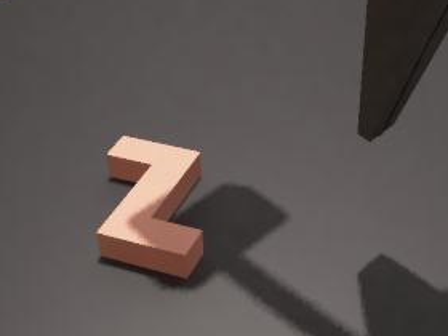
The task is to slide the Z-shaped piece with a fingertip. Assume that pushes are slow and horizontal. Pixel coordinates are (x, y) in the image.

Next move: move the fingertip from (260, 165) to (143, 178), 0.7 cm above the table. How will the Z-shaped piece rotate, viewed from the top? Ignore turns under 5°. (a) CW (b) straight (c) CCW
c

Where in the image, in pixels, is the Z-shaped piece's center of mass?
(152, 201)

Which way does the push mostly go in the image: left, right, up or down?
left
